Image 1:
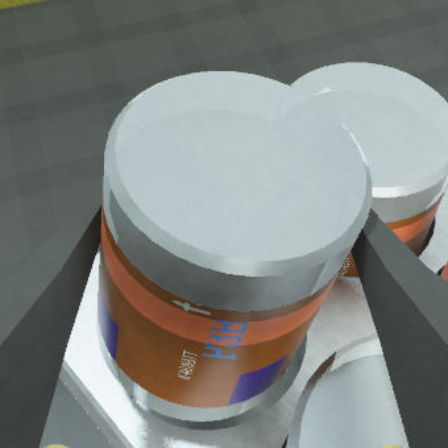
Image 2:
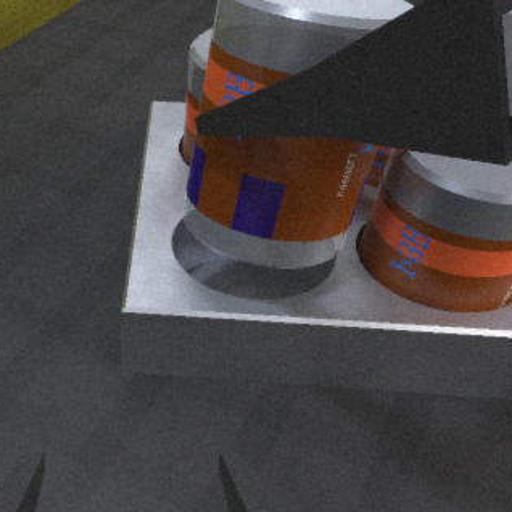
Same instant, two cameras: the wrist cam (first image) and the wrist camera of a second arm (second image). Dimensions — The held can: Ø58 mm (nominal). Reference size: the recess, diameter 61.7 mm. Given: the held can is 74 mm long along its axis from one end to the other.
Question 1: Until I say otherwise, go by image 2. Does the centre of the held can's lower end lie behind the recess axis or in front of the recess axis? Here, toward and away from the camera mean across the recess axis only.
In front
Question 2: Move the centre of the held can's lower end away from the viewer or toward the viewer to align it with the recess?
Away
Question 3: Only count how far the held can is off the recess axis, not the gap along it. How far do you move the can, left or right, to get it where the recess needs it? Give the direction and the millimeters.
2 mm left
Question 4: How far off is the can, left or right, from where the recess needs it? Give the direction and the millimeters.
2 mm right
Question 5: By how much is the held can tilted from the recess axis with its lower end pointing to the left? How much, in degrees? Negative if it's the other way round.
3.6
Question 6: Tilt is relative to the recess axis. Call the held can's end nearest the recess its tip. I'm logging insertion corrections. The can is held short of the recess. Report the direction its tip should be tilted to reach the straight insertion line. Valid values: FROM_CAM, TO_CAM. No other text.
FROM_CAM
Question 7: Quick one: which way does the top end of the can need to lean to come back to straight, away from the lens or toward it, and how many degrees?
Toward the lens, 9.1°
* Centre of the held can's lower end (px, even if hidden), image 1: (196, 322)
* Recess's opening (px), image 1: (207, 325)
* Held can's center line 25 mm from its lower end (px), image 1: (209, 276)
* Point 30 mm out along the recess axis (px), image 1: (205, 276)
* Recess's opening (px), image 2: (253, 244)
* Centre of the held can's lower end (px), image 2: (261, 228)
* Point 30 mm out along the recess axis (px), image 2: (266, 173)
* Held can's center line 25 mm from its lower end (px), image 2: (278, 161)
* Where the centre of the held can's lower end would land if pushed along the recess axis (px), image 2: (256, 253)
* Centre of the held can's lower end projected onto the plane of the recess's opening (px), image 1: (197, 338)
